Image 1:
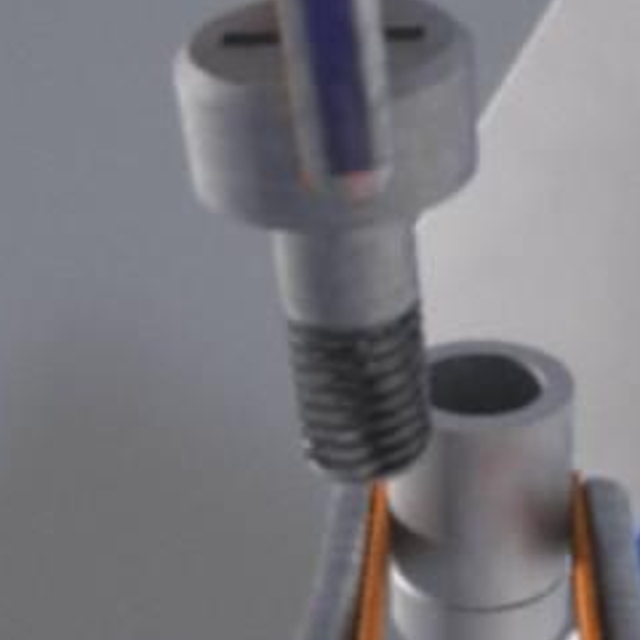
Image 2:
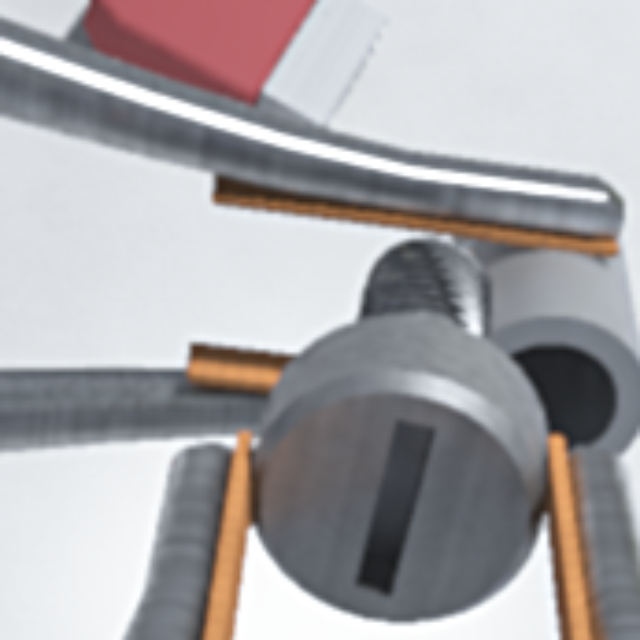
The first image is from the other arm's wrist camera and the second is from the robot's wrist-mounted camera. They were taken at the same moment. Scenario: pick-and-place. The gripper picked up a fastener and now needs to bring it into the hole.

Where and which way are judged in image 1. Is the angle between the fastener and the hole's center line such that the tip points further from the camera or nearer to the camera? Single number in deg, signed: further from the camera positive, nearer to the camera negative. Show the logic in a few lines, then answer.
If it were straight, the fastener would be seen about 59° from end-on
It's seen about 54° from end-on
Its tail end leans 59 - 54 = 5° nearer to the camera, so its tip points further from the camera
Answer: 5
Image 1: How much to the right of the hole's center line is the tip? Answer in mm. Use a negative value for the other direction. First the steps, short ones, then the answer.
Tip at [369, 448], hole at [479, 383]
Gap along the axis ≈ 0.6 mm
Pushed straight in, it lands at [370, 455]
Its miss has a component of 110.9 px to the left
Scale that way ≈ 12.53 px/mm
Offset = 110.9 / 12.53 = 8.9 mm
Answer: -8.9
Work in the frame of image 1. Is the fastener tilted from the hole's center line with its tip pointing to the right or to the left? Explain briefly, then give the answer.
Tip at [369, 448]
20 mm back along its center line: [342, 211]
If it were straight, that would be at [357, 201]
The difference has a component of 14.1 px to the left
At about 14.62 px/mm, that's 14.1 / 14.62 = 1.0 mm
Its tail end leans asin(1.0 / 20) = 3° that way, so its tip points to the right
Answer: right
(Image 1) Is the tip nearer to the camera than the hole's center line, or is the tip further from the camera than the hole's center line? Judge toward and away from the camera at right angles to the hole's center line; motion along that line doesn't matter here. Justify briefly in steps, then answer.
Image 1: tip at [369, 448], hole at [479, 383]
Image 2: tip at [428, 292], hole at [549, 402]
Let g be the gap along the axis, d the offset away from image 1's camera, and s the offset to the right in image 1
s ≈ -8.9 mm
In image 1 it looks -5.0 mm out along the axis: 0.88 g + 0.48 d + 0.02 s = -5.0
In image 2 it looks -8.3 mm across the axis (right is positive): 0.97 d - 0.26 s = -8.3
Solving: g = 0.5 mm, d = -10.9 mm
Answer: nearer
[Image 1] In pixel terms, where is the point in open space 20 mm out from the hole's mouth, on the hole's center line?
[478, 150]
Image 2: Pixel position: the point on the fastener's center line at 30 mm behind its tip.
[396, 493]
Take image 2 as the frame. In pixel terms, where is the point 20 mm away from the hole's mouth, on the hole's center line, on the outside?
[563, 549]
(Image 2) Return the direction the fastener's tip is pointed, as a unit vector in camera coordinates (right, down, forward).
[0.07, -0.52, 0.85]
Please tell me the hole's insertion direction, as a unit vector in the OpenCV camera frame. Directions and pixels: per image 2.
[0.00, -0.57, 0.82]
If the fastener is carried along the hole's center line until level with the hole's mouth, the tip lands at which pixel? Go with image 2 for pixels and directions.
[428, 288]
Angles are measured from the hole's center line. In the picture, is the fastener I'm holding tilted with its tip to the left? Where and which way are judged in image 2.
No
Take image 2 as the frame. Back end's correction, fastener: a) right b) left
a
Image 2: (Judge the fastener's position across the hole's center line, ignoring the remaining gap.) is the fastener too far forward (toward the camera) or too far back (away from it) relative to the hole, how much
too far forward, 10.9 mm
